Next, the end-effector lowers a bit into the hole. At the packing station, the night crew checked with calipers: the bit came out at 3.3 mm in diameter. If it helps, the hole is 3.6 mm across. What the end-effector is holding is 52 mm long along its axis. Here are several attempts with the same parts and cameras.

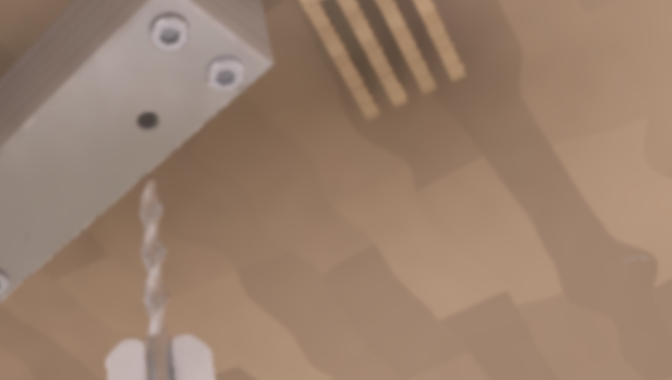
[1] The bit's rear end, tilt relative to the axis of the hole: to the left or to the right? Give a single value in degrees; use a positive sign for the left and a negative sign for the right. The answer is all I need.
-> 0

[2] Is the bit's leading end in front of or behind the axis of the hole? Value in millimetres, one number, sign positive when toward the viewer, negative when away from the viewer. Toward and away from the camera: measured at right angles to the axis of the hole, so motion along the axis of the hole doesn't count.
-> 7.8

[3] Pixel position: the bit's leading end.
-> x=150, y=188

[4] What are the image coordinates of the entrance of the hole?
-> x=147, y=121

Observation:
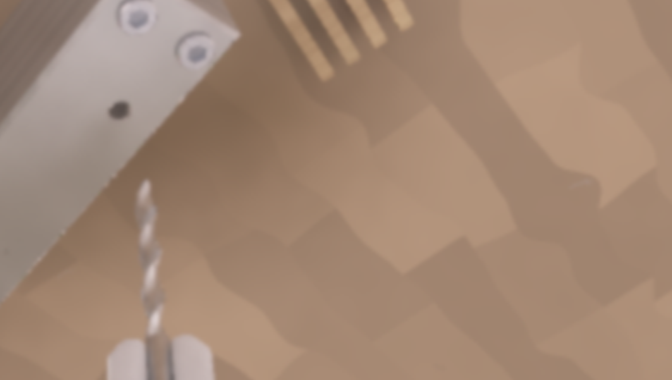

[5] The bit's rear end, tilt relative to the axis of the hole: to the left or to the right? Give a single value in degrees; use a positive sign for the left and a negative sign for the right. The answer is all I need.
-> 10

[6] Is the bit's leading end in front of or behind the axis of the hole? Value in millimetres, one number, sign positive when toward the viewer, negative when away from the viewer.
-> 3.2

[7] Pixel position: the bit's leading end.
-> x=145, y=189

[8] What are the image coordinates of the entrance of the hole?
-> x=120, y=111

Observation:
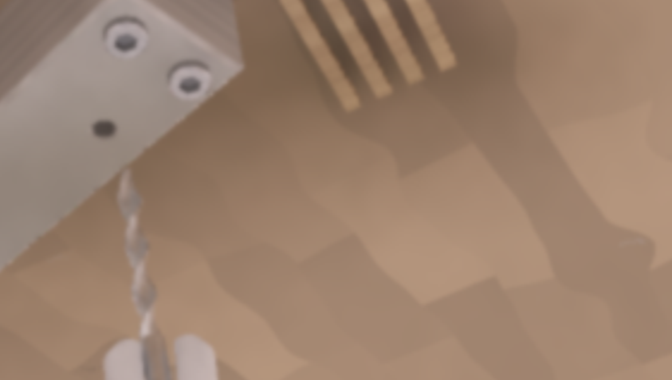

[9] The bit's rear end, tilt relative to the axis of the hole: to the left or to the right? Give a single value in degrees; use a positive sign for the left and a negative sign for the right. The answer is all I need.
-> -4

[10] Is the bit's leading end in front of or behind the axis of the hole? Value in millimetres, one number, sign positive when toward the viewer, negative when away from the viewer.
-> -0.3

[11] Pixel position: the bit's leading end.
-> x=126, y=176

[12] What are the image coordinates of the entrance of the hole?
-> x=104, y=130

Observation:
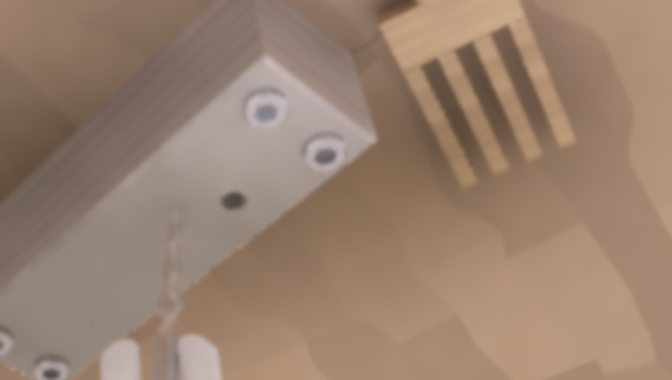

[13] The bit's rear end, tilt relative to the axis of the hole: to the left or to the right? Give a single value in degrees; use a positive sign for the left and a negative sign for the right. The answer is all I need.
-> 6

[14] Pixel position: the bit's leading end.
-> x=178, y=214

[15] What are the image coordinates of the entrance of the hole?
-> x=233, y=202

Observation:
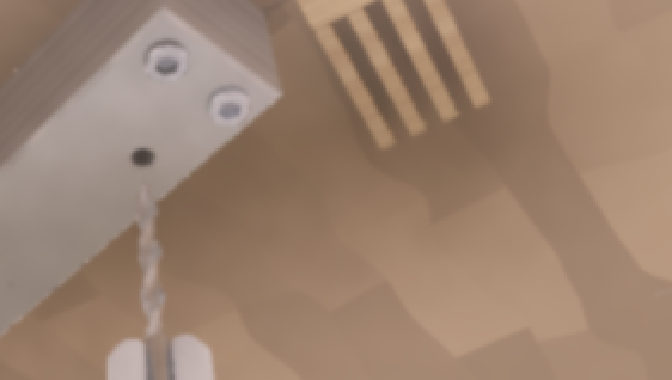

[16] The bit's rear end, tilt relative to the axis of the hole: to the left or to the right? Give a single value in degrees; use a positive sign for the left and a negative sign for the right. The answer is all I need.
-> 0

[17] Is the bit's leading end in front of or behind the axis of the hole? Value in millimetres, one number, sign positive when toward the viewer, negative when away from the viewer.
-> 0.0

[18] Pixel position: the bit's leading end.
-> x=145, y=189

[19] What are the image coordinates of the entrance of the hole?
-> x=142, y=158

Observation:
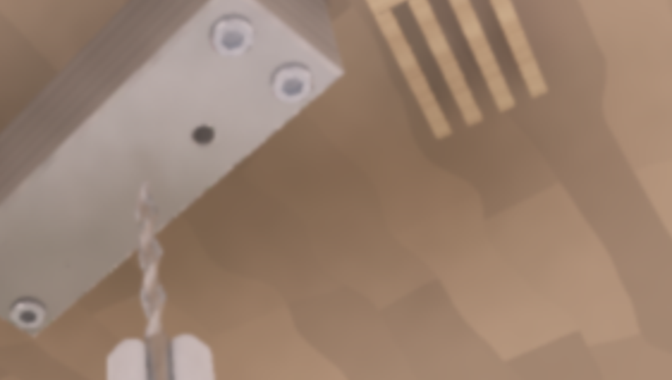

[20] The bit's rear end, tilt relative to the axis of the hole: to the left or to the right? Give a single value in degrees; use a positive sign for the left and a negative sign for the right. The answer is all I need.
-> -1

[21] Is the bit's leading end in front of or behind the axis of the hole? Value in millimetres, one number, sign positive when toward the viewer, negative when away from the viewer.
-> -0.3

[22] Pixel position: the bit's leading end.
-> x=145, y=189

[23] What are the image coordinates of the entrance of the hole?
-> x=203, y=136

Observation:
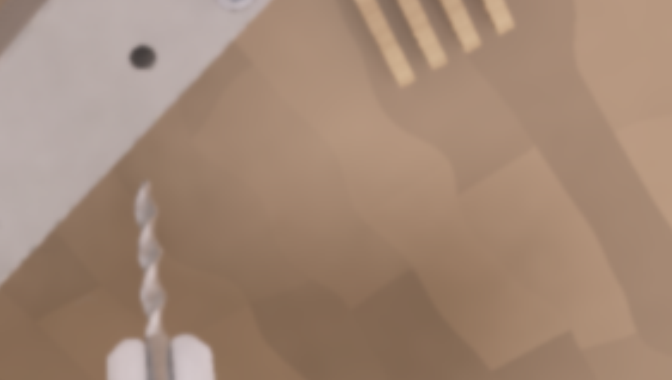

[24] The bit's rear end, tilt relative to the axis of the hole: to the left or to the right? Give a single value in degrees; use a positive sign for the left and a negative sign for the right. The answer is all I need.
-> 2

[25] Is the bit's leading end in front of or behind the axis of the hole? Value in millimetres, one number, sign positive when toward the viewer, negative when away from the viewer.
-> -19.2

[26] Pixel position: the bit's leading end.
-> x=145, y=189

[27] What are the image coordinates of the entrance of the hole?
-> x=142, y=58

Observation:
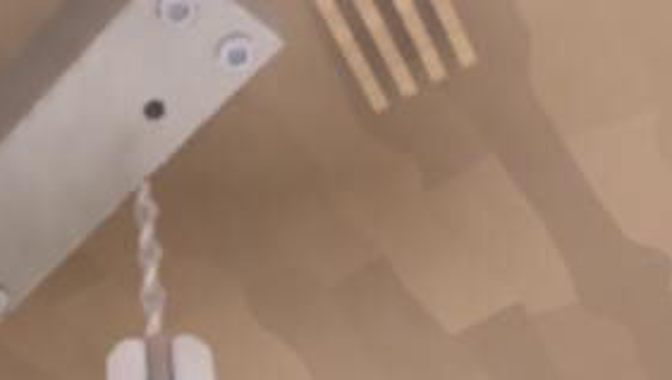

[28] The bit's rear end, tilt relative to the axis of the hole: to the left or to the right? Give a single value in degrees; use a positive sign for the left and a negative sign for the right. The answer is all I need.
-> 3

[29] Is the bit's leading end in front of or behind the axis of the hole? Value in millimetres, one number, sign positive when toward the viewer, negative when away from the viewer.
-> -0.7

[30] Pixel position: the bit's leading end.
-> x=145, y=189

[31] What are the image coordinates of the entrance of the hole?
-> x=154, y=111
